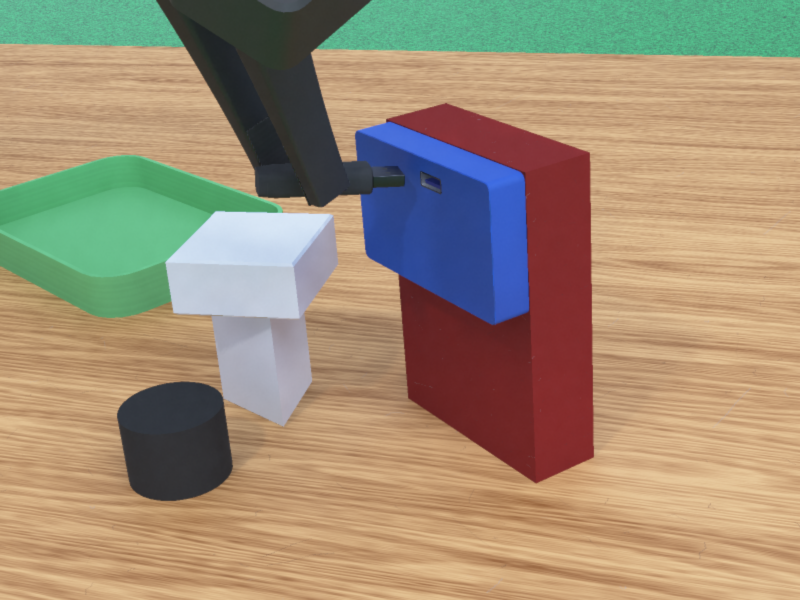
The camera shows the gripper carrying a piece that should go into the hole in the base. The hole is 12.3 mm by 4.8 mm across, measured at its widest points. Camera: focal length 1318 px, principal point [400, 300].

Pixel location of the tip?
[401, 176]
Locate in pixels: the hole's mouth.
[430, 182]
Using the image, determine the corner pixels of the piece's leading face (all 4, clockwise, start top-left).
[397, 165], [405, 174], [404, 186], [397, 177]
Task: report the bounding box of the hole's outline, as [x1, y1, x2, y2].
[420, 172, 440, 193]
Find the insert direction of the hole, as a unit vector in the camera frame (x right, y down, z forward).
[0.83, -0.29, 0.48]
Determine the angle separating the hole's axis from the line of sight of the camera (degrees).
59°
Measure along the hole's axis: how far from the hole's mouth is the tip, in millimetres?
5 mm
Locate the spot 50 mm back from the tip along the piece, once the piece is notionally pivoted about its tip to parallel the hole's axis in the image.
[282, 210]
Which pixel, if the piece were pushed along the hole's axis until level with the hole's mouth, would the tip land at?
[411, 173]
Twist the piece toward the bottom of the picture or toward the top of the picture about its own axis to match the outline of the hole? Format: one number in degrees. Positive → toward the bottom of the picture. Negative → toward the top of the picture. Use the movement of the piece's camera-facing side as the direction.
0
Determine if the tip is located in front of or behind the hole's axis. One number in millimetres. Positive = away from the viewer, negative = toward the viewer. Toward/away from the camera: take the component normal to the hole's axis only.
11
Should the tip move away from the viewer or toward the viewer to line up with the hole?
Toward
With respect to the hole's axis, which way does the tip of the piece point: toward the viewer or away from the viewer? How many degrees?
Toward, 17°
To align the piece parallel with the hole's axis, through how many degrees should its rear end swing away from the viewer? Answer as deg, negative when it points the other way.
-17
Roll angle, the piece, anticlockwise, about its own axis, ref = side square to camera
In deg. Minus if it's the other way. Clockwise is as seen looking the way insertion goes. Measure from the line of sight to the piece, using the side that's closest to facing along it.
-18
